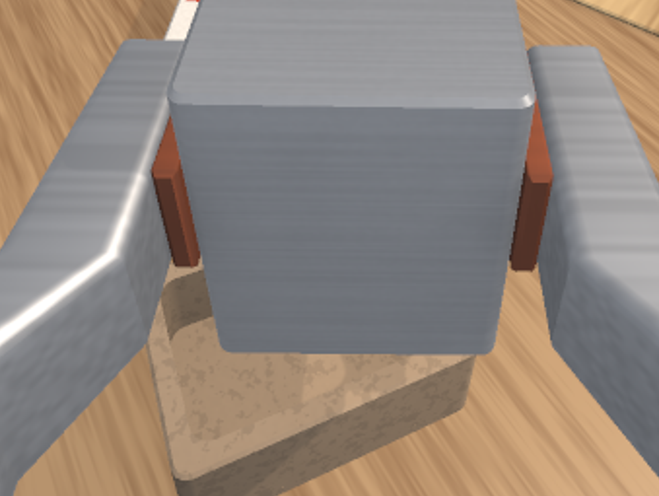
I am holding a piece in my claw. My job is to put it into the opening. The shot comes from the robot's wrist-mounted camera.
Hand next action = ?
Swing the piece's top 2° right, pivoting on its bottom. Twist it 25° counterclockwise, as seen from its top. Move the piece 6.7 mm left. Then slide it straight in.
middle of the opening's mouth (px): [303, 310]
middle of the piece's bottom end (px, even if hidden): [360, 277]
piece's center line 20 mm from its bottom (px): [358, 157]
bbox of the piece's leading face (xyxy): [223, 212, 490, 353]
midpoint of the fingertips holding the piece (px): [361, 90]
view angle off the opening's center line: 31°
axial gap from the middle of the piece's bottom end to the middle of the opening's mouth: 6.9 mm
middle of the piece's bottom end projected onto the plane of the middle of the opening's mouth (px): [359, 310]
